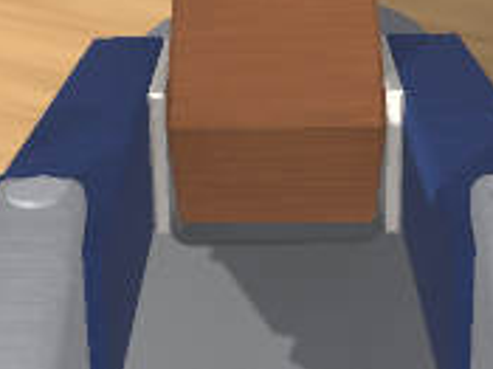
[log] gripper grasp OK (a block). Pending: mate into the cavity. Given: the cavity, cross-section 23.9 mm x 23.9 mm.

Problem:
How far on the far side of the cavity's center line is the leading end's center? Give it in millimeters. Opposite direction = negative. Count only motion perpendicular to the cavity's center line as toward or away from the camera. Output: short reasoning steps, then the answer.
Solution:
Leading end at (276, 142), cavity at (276, 150)
Gap along the axis ≈ 10.4 mm
Pushed straight in, it lands at (281, 187)
Its miss has a component of 36.5 px toward the camera
Scale that way ≈ 6.64 px/mm
Offset = 36.5 / 6.64 = 5.5 mm
So: -5.5
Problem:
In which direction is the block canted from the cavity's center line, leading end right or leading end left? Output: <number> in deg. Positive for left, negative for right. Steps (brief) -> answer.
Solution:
Leading end at (276, 142)
20 mm back along its center line: (274, 38)
If it were straight, that would be at (265, 41)
The difference has a component of 9.9 px right
At about 9.36 px/mm, that's 9.9 / 9.36 = 1.1 mm
Its rear end leans asin(1.1 / 20) = 3° that way, so its leading end points left
So: 3
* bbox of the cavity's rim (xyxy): [180, 74, 372, 234]
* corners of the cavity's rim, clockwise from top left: (190, 79), (364, 74), (372, 231), (180, 234)
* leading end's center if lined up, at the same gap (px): (271, 105)
